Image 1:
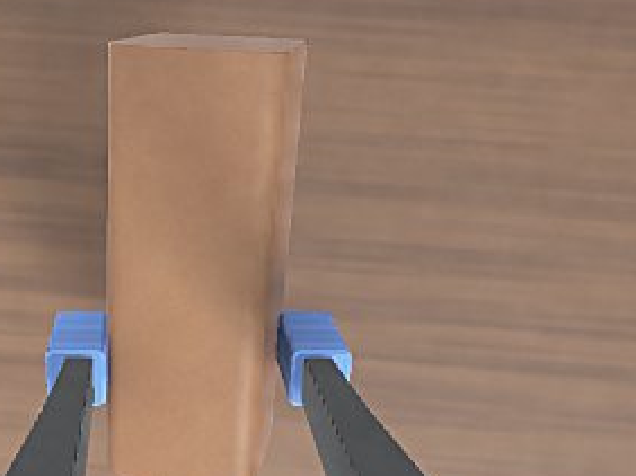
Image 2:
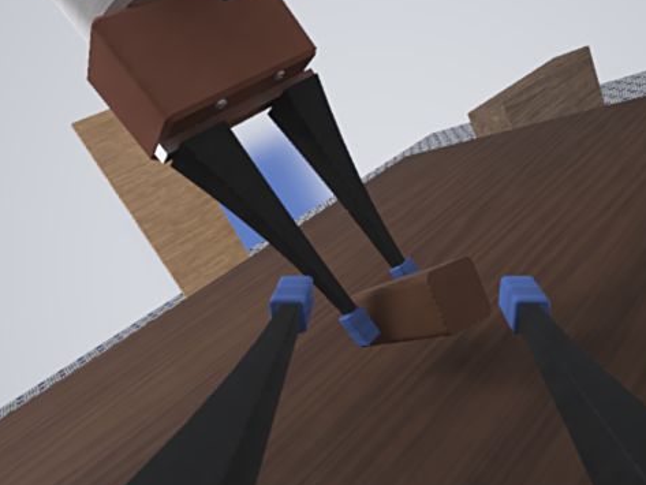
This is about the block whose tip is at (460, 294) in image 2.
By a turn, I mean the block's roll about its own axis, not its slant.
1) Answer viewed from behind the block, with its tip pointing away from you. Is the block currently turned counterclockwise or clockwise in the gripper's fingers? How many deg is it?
Counterclockwise, 18°

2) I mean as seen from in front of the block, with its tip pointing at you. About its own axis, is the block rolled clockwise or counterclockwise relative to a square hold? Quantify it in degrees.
Clockwise, 18°

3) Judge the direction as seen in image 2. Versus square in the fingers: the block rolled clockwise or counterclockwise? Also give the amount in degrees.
Clockwise, 18°

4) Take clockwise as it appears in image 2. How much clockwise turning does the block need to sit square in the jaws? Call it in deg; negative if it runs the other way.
-18
